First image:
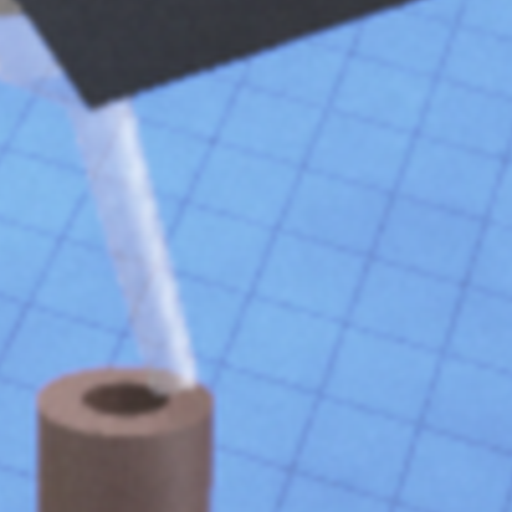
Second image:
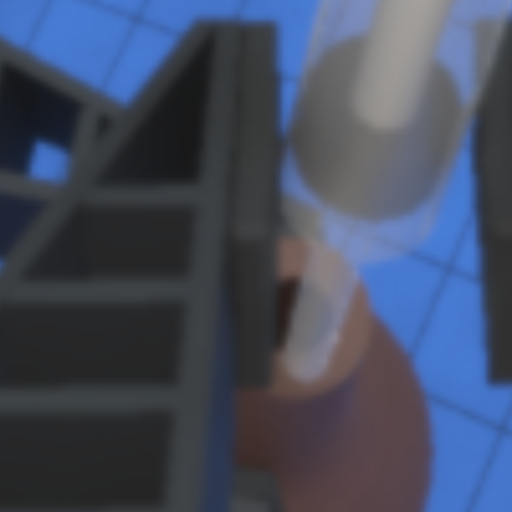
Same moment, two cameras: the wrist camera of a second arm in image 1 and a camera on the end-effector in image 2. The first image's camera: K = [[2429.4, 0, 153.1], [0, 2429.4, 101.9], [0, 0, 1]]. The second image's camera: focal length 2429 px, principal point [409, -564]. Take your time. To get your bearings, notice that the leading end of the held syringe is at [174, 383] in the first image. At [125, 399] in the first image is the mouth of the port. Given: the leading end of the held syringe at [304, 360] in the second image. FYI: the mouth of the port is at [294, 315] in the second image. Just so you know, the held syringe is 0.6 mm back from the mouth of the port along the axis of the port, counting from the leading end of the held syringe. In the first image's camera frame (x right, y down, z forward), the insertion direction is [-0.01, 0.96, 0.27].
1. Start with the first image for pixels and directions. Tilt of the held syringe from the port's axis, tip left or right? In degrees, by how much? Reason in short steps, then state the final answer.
Tip at [174, 383]
10 mm back along its center line: [134, 235]
If it were straight, that would be at [177, 232]
The difference has a component of 42.4 px left
At about 16.15 px/mm, that's 42.4 / 16.15 = 2.6 mm
Its back end leans asin(2.6 / 10) = 15° that way, so its tip points right
Answer: 15 degrees right
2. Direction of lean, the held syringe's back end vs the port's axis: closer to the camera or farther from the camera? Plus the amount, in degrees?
3 degrees farther
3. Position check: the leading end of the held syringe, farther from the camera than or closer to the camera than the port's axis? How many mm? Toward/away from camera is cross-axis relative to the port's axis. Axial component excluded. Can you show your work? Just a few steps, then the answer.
The first image: tip at [174, 383], port at [125, 399]
The second image: tip at [304, 360], port at [294, 315]
Let g be the gap along the axis, d the offset away from the first image's camera, and s the offset to the right in the first image
s ≈ 3.1 mm
In the first image it looks 1.0 mm out along the axis: 0.92 g + 0.39 d = 1.0
In the second image it looks 1.4 mm across the axis (right is positive): 1.0 d + 0.03 s = 1.4
Solving: g = 0.5 mm, d = 1.3 mm
Answer: 1.3 mm farther
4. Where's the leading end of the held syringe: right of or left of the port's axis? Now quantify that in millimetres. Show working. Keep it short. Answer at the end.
Tip at [174, 383], port at [125, 399]
Gap along the axis ≈ 0.6 mm
Pushed straight in, it lands at [174, 391]
Its miss has a component of 48.8 px right
Scale that way ≈ 15.94 px/mm
Offset = 48.8 / 15.94 = 3.1 mm
Answer: 3.1 mm right
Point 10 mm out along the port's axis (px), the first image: [127, 247]
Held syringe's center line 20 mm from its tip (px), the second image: [352, 204]
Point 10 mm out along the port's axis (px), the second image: [303, 274]
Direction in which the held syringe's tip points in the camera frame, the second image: [-0.19, 0.76, 0.63]
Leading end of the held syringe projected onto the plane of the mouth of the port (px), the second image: [304, 362]
